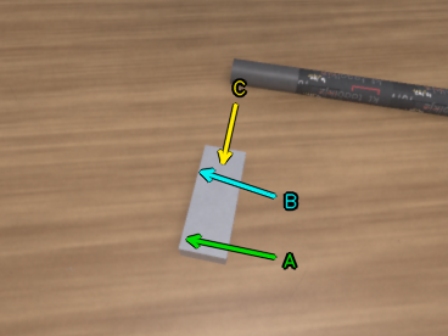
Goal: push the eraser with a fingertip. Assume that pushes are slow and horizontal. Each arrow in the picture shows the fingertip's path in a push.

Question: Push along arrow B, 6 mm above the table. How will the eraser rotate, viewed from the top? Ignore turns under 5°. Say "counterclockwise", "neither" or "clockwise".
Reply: counterclockwise
